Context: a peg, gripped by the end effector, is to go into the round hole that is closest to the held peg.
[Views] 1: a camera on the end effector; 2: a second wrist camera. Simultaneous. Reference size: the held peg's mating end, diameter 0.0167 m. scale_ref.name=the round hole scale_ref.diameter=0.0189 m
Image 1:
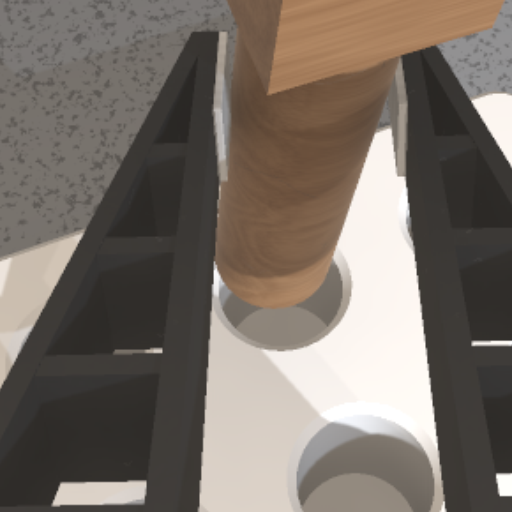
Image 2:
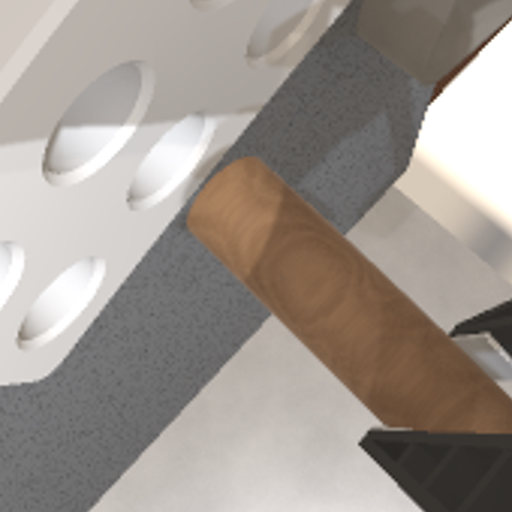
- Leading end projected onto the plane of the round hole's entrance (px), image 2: (176, 155)
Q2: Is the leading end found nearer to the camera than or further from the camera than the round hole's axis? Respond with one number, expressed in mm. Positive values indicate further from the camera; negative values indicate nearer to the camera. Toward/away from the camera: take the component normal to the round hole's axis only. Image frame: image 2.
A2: -0.3
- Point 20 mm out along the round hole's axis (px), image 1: (279, 217)
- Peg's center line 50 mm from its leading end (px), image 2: (444, 409)
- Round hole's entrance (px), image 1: (280, 283)
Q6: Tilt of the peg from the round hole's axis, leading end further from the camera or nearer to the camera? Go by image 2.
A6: Further
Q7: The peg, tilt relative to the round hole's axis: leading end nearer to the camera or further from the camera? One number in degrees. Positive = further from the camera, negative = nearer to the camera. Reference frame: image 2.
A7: 8
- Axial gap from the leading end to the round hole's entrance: 11.3 mm
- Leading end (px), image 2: (225, 196)
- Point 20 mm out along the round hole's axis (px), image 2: (260, 234)
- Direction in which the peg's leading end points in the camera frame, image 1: [-0.09, 0.51, 0.86]
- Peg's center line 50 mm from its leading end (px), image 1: (310, 77)
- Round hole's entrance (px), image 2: (172, 161)
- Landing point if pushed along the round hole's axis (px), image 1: (273, 288)
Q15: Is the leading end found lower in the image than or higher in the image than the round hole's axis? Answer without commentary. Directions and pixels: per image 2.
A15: Higher
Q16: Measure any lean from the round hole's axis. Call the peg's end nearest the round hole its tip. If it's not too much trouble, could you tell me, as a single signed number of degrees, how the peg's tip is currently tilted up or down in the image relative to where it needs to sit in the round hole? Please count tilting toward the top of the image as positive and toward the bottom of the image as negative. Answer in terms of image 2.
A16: +3°
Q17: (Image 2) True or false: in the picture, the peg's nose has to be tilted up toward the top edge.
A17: False
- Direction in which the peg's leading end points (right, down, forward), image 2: [-0.66, -0.70, 0.29]
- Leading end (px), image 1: (272, 252)
